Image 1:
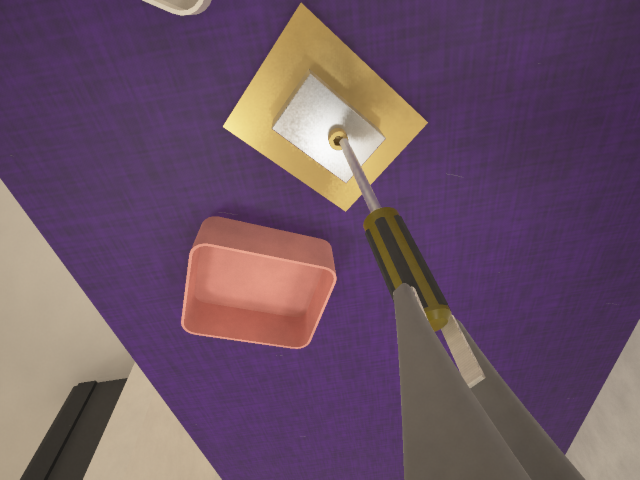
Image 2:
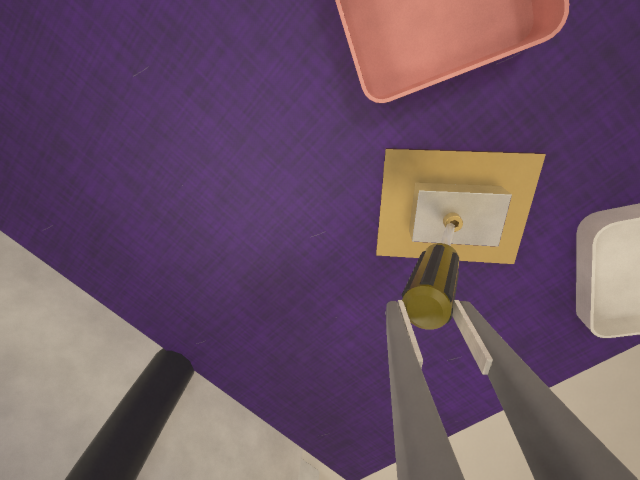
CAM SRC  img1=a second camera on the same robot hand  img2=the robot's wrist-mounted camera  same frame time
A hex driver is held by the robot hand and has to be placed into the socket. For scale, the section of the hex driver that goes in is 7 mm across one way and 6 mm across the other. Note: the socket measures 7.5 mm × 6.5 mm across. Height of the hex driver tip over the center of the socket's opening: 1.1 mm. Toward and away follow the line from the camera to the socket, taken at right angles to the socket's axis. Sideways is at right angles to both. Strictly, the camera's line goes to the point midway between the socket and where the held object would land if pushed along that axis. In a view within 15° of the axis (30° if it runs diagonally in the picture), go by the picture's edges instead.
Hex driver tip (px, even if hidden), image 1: (343, 141)
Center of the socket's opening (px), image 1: (338, 141)
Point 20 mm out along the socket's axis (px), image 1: (342, 150)
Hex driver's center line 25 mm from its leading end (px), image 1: (353, 162)
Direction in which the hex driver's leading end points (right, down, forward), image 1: [-0.23, -0.75, 0.62]
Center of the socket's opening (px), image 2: (454, 224)
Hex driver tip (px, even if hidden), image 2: (450, 226)
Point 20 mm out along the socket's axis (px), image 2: (460, 234)
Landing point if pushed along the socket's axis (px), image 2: (450, 226)
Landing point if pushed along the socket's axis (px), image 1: (343, 141)
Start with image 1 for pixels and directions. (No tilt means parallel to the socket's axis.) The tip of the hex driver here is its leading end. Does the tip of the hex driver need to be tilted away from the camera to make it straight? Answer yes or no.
yes
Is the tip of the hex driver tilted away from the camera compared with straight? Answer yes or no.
no
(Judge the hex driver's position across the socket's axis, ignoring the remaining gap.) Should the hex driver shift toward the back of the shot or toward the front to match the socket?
Toward the front
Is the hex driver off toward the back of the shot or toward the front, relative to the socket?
Toward the back
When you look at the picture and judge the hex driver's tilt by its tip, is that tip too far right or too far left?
The tip is too far left.
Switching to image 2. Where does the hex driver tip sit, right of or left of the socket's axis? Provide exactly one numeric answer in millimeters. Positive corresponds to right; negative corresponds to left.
-3
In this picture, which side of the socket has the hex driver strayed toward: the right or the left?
It has strayed toward the left.
